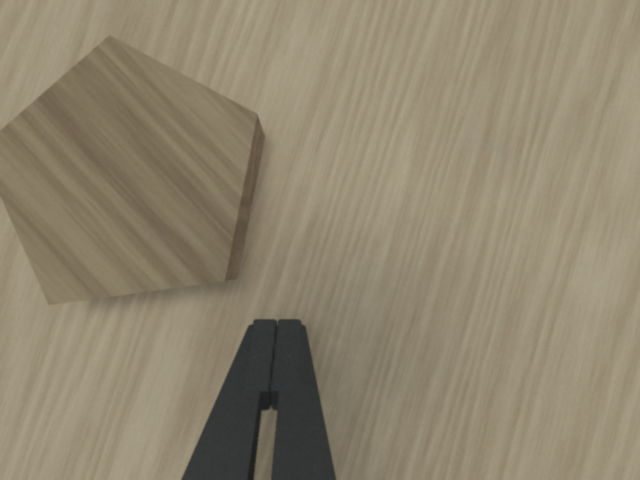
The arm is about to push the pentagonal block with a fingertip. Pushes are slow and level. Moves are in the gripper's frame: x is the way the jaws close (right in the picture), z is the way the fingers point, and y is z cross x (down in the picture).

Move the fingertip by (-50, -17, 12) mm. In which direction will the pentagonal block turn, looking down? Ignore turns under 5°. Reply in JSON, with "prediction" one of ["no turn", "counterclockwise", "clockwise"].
{"prediction": "clockwise"}

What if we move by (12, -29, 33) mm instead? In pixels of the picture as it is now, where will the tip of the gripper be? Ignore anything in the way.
(319, 194)

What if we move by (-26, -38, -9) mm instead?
(156, 237)

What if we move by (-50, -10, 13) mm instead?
(120, 274)

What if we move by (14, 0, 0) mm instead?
(323, 329)

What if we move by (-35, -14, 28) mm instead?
(178, 240)
